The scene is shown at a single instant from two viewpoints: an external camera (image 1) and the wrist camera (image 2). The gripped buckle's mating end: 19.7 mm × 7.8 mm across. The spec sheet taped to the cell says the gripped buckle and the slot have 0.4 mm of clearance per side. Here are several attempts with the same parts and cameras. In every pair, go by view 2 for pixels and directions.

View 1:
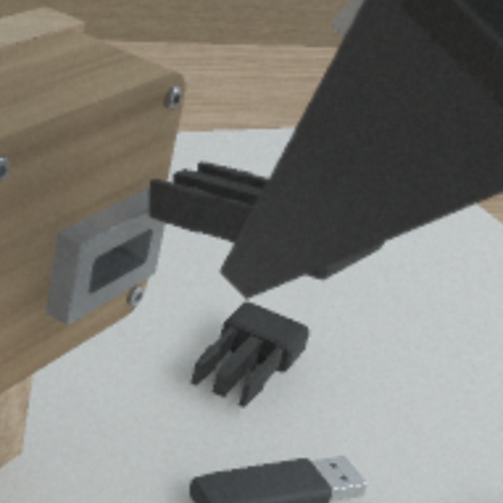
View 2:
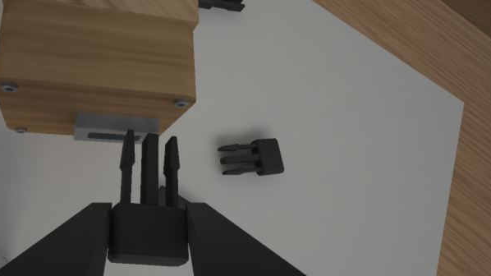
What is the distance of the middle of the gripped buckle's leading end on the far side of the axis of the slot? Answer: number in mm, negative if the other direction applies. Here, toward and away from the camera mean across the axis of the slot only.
-12
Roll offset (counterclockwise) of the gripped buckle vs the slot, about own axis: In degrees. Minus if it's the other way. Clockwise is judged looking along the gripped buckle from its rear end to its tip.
-2

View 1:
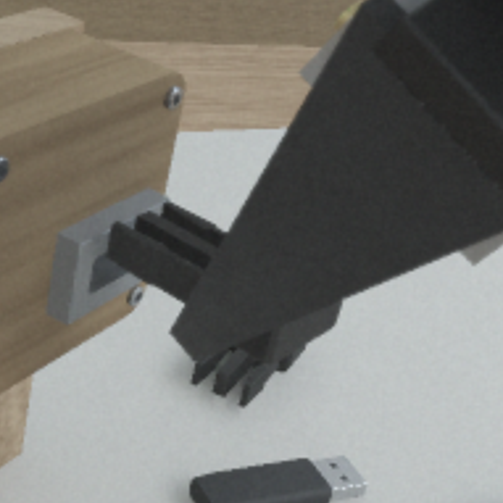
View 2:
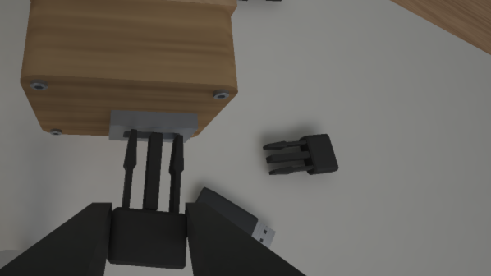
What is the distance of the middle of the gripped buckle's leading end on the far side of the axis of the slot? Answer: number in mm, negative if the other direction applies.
-8
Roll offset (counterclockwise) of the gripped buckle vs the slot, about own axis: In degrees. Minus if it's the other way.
-1

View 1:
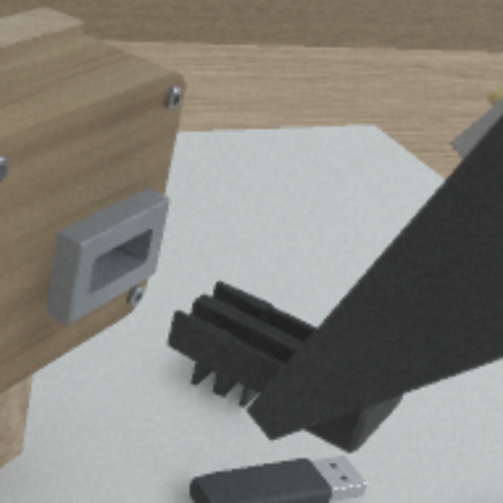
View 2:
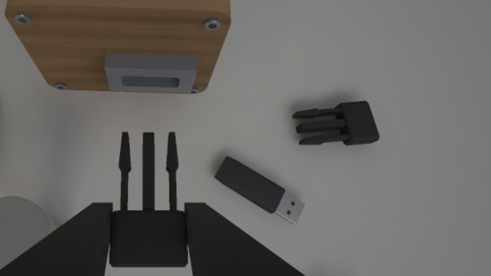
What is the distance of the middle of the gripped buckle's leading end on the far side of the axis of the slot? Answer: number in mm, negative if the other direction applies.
3
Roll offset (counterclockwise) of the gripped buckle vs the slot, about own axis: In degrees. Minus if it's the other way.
0

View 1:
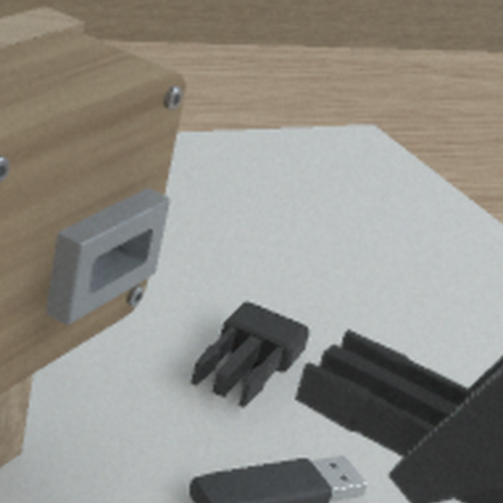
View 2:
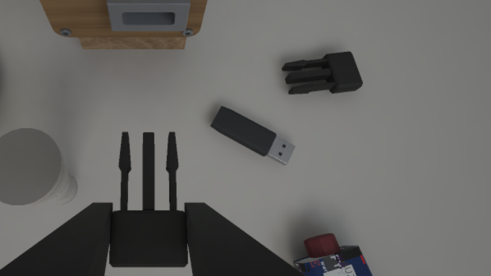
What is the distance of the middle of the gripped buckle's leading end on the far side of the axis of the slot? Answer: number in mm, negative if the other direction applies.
0
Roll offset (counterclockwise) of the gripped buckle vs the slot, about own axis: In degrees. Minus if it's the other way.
0

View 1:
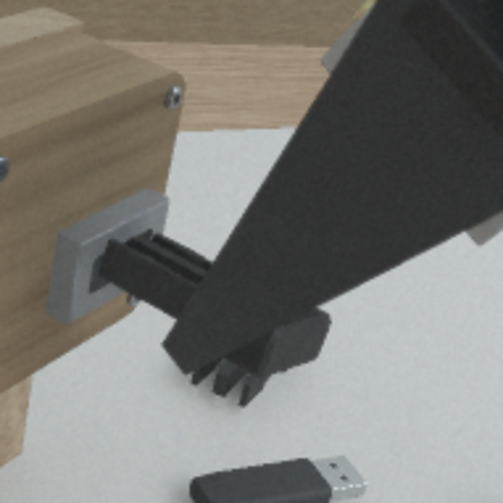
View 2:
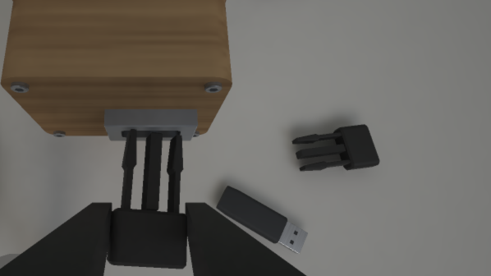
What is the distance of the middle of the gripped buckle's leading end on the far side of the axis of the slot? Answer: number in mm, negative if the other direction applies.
-2
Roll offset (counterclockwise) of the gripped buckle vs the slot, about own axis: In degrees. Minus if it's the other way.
-13

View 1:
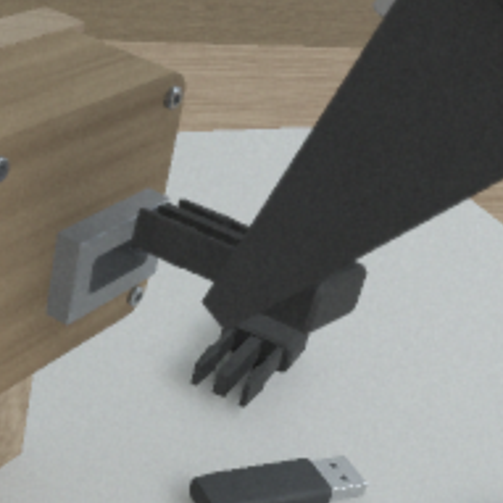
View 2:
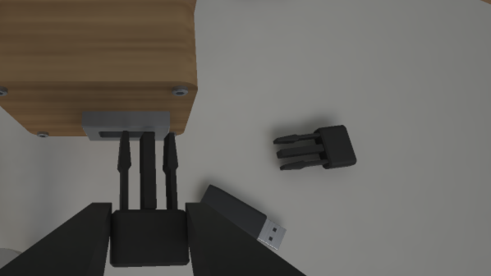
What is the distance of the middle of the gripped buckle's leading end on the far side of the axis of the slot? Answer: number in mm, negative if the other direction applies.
-8
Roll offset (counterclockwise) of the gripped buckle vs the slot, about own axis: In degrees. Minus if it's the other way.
-11
